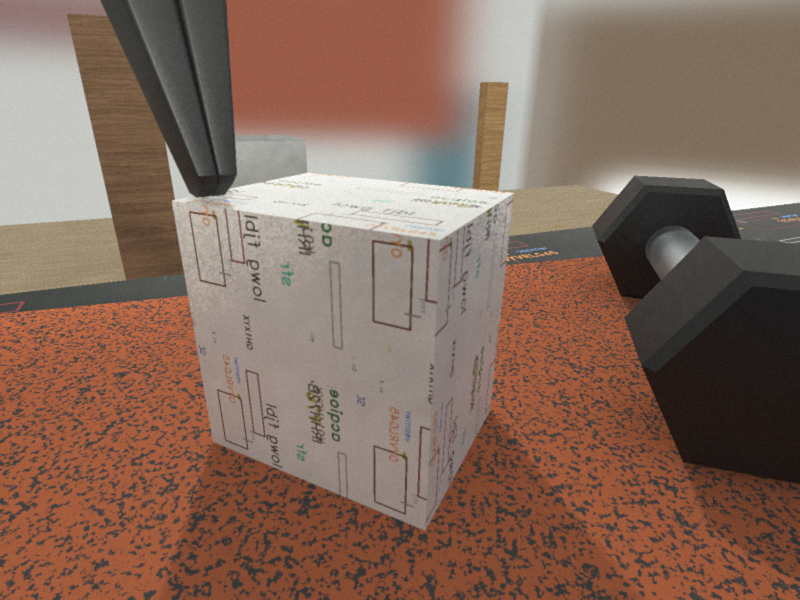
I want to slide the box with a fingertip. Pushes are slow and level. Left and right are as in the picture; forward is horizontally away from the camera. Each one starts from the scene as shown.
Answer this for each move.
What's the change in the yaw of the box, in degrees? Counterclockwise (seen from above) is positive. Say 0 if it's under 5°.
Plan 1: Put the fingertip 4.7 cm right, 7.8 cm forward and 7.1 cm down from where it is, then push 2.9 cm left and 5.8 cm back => 30
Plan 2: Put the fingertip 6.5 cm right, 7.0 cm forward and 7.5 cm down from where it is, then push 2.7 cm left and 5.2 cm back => 0
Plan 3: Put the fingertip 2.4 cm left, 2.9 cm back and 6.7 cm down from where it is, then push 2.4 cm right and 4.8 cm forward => -29
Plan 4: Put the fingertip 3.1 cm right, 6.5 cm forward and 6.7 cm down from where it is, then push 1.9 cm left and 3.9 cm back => 29
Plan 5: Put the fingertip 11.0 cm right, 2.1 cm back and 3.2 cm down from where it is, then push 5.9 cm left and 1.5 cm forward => -8
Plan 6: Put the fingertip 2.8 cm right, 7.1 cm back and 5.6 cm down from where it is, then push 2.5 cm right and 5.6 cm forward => 15
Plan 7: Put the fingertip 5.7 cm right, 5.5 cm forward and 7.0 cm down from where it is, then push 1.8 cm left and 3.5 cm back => 0
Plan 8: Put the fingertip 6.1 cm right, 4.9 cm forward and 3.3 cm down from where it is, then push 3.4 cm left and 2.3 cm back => 22
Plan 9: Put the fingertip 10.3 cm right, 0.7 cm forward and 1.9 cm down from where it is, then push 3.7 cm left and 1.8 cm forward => 25
